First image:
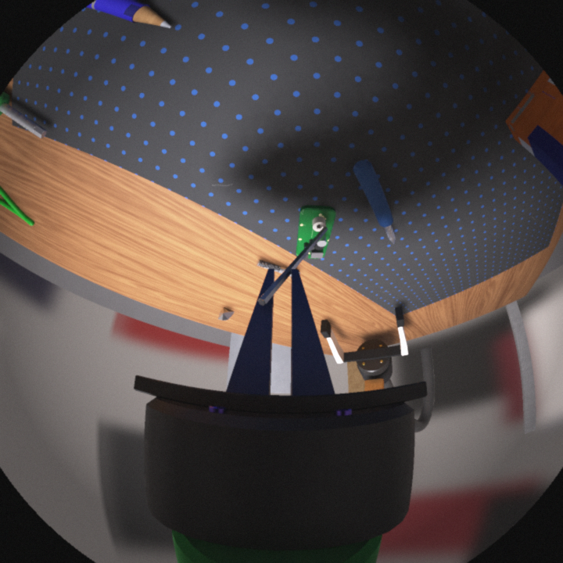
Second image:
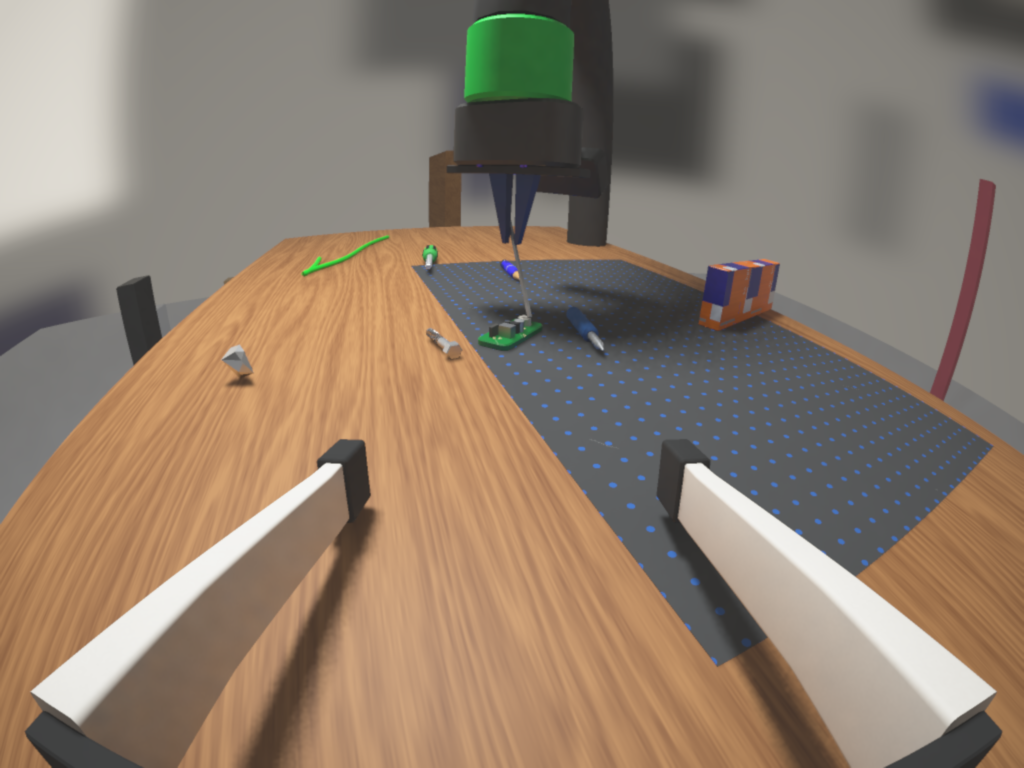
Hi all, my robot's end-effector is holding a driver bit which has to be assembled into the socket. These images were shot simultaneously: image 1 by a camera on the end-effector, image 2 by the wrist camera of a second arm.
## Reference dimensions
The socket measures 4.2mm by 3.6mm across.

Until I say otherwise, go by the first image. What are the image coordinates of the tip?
(325, 228)
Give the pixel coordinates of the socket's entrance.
(319, 227)
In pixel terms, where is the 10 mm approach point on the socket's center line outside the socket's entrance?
(321, 238)
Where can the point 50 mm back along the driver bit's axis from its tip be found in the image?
(293, 265)
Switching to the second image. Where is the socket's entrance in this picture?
(524, 317)
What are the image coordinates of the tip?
(529, 317)
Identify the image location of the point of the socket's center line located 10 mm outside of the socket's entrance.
(525, 303)
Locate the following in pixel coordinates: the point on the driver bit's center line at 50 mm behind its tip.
(515, 251)
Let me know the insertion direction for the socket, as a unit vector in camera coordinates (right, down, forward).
[-0.03, 0.89, 0.45]
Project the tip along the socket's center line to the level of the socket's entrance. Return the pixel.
(529, 318)
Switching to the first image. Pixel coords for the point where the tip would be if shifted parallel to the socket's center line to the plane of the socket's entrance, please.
(325, 227)
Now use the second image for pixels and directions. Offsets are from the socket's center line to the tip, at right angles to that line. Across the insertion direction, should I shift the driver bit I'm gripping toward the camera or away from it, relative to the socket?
I should shift it away from the camera.
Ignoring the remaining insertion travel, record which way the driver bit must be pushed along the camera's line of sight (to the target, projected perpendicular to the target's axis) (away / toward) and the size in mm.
Away, 2.2 mm
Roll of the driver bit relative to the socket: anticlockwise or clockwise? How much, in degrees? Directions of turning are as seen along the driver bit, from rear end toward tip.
Hard to tell from this view: somewhere between 14° clockwise and 45° anticlockwise. A closer look or another angle would help.
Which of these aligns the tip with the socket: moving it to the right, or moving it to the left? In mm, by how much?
Left, 3.3 mm
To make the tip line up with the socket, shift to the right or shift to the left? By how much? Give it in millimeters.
Left, 3.3 mm
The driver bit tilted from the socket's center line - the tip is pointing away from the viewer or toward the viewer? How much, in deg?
Toward, 31°
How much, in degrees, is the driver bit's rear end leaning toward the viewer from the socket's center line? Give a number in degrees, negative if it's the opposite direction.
-31
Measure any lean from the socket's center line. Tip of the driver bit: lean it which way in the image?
Left
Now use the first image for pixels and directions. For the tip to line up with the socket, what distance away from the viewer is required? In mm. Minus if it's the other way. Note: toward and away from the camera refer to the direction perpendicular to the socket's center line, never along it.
-1.4
